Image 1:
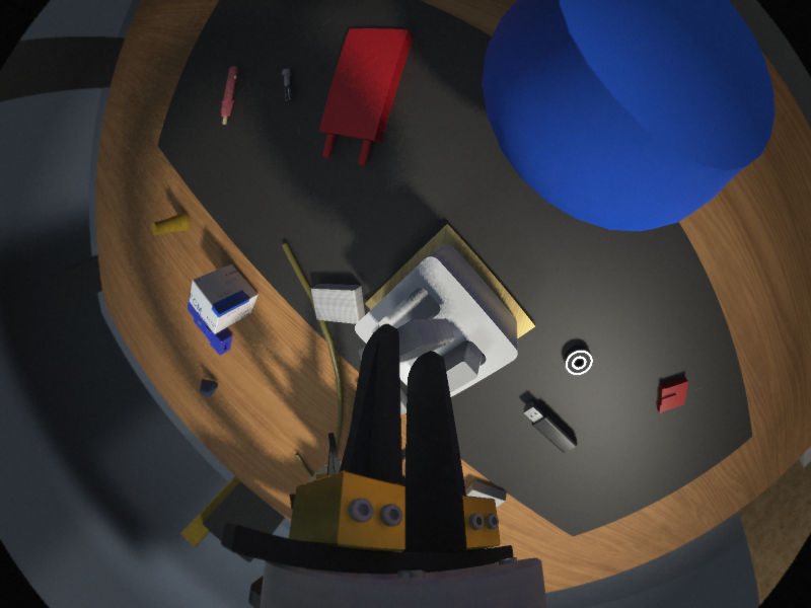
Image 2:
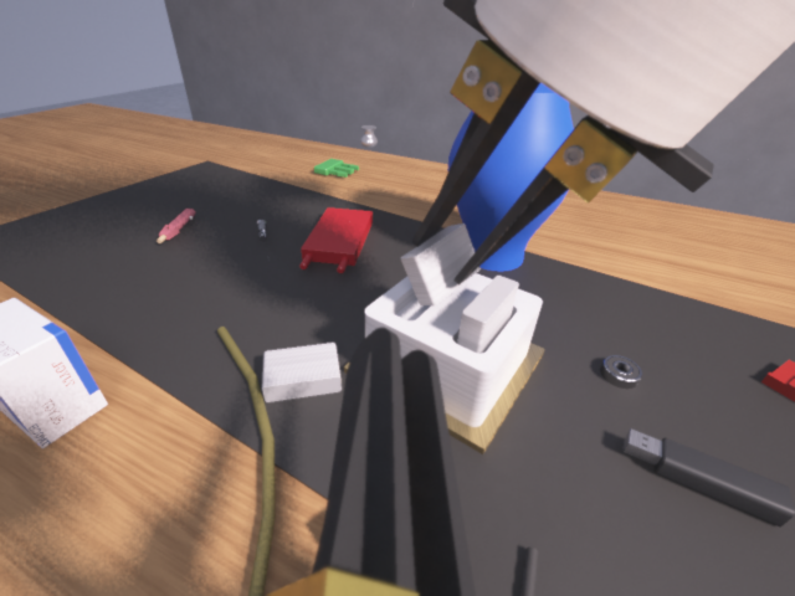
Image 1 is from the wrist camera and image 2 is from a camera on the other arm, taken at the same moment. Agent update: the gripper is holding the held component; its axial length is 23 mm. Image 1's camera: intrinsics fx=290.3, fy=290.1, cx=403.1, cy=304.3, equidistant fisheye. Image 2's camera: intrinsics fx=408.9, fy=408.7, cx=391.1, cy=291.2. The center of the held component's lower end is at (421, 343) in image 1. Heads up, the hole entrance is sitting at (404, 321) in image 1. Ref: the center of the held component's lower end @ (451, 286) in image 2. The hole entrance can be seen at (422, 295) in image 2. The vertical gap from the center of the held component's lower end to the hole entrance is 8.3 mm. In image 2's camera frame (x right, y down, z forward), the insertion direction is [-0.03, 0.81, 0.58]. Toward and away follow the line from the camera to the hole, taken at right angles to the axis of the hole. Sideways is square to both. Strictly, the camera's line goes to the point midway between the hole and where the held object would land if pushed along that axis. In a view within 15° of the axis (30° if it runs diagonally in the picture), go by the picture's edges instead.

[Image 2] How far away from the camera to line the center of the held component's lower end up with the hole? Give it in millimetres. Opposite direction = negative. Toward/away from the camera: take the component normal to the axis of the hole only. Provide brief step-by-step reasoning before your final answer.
Image 2: leading end at (451, 286), hole at (422, 295)
Image 1: leading end at (421, 343), hole at (404, 321)
Let g be the gap along the axis, d the offset away from image 2's camera, and s the offset to the right in image 2
s ≈ 12.7 mm
In image 2 it looks 5.3 mm out along the axis: 0.81 g + 0.58 d - 0.02 s = 5.3
In image 1 it looks 2.7 mm out along the axis: 0.54 g - 0.8 d - 0.26 s = 2.7
Solving: g = 8.2 mm, d = -1.9 mm
Final answer: 1.9
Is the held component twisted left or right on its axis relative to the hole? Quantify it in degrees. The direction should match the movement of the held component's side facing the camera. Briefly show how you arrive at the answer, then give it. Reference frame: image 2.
Across its leading end, its midline runs from (426, 305) to (473, 269)
Matched to the hole, that would run from (431, 305) to (468, 269)
So it's rolled about 9° left
Final answer: 9° left
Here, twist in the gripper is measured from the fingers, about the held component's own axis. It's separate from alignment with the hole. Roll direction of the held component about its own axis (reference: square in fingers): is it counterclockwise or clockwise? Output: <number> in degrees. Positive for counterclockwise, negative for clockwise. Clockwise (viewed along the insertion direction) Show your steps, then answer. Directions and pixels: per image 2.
Across its leading end, its midline runs from (426, 305) to (473, 269)
Square in the fingers, that would run from (430, 305) to (469, 269)
So it's rolled about 7° clockwise
Final answer: -7
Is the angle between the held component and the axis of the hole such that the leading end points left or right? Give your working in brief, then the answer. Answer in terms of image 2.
Leading end at (451, 286)
20 mm back along its center line: (435, 246)
If it were straight, that would be at (456, 247)
The difference has a component of 20.8 px left
At about 2.35 px/mm, that's 20.8 / 2.35 = 8.9 mm
Its rear end leans asin(8.9 / 20) = 26° that way, so its leading end points right
Final answer: right
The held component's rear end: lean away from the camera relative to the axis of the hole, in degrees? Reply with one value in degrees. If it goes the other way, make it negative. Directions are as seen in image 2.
13
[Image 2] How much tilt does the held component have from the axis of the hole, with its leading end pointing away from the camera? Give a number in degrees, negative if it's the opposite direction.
-13
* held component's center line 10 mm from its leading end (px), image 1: (408, 345)
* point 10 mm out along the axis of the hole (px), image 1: (396, 330)
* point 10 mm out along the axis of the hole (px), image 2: (423, 278)
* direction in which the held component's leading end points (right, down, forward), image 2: [0.38, 0.87, 0.30]
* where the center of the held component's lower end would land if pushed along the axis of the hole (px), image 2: (449, 301)
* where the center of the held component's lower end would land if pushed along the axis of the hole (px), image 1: (426, 335)
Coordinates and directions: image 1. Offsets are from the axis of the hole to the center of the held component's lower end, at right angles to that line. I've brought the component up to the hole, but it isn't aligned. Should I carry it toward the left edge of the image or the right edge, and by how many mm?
The left edge, 12.8 mm
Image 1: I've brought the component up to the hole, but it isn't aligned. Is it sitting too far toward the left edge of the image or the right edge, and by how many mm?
The right edge, 12.8 mm
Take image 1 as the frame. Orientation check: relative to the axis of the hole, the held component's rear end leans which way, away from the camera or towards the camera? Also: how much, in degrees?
6° towards
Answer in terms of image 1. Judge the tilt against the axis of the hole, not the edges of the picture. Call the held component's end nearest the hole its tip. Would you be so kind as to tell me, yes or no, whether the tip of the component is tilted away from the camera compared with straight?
Yes
